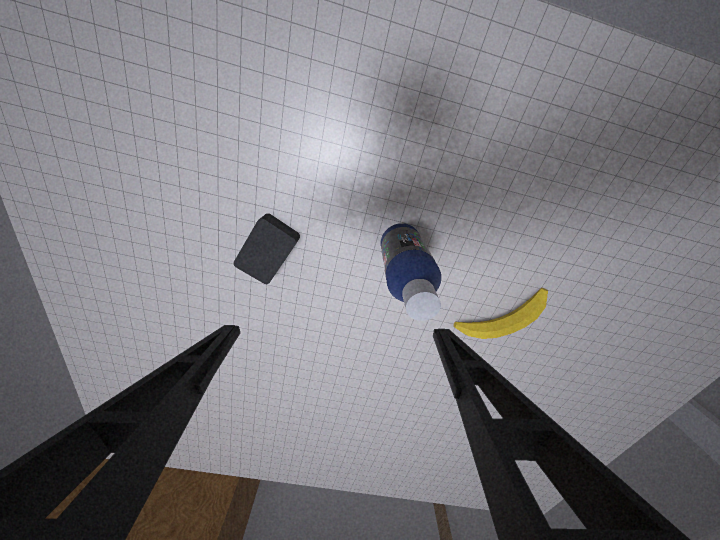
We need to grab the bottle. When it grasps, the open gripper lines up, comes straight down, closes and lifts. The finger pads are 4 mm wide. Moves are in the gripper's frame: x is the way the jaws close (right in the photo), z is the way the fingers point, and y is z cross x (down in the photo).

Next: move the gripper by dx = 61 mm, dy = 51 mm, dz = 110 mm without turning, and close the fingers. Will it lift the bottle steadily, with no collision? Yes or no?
Yes

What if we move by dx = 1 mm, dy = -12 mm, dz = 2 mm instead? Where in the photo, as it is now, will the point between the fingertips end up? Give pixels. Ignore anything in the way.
[339, 305]

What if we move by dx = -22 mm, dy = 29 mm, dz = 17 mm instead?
[300, 350]

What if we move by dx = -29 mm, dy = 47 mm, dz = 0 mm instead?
[282, 401]

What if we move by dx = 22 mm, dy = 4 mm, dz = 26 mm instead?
[382, 304]

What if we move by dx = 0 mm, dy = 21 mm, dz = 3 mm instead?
[338, 361]

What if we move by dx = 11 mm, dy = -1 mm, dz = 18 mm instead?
[363, 304]

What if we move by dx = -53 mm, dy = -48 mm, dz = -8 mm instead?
[160, 223]

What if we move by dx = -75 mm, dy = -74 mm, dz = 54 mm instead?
[186, 133]
